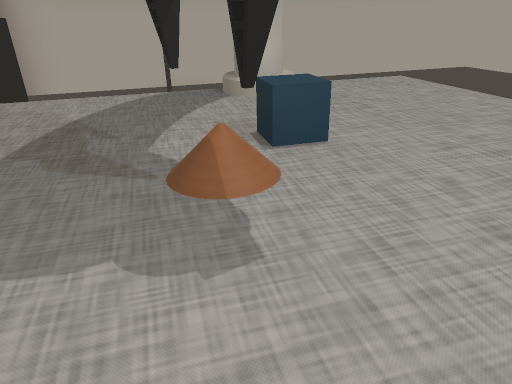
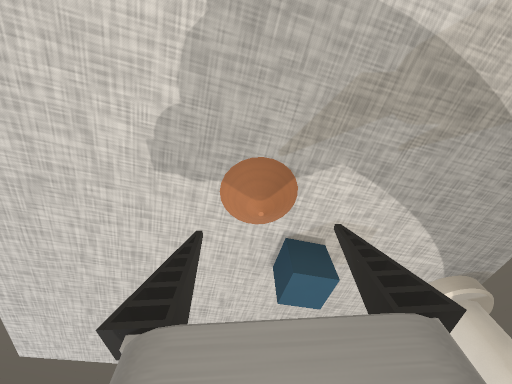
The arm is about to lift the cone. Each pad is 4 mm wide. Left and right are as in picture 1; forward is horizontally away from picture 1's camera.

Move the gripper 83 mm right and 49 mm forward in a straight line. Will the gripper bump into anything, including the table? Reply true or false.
false
